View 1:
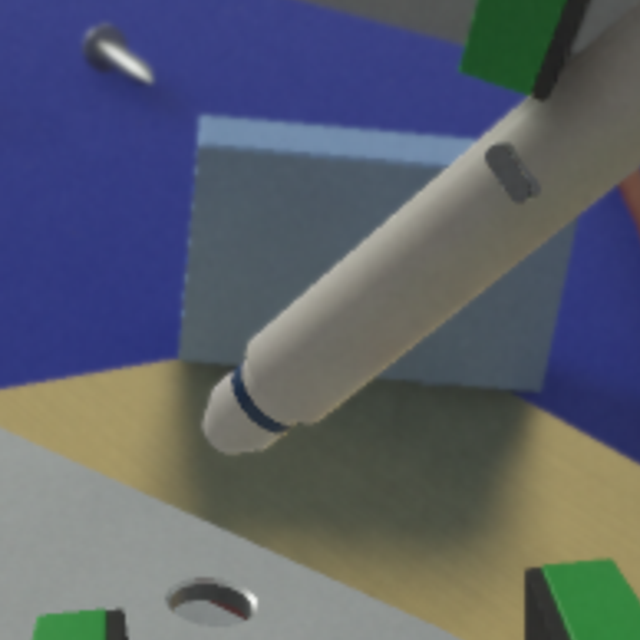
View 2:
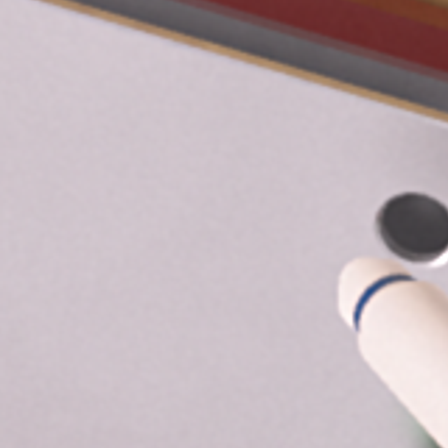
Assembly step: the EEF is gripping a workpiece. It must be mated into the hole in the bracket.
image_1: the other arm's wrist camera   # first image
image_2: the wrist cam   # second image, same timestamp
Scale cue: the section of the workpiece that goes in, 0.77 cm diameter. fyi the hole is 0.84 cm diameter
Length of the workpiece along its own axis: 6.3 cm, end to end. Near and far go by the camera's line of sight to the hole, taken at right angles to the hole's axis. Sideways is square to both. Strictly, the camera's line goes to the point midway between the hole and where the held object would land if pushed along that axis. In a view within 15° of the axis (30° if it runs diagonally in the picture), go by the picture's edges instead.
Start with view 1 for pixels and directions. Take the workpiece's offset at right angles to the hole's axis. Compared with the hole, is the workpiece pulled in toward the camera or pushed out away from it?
Pushed out
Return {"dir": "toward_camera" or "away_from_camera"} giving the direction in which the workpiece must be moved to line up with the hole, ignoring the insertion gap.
{"dir": "toward_camera"}
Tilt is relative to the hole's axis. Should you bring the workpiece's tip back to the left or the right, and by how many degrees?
The right, 34°
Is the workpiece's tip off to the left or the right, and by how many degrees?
The left, 34°
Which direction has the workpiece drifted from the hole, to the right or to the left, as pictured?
It has drifted to the left.
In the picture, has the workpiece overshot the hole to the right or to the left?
It has overshot to the left.
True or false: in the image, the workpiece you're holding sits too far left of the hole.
True
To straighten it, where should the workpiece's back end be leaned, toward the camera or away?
It should be leaned away from the camera.
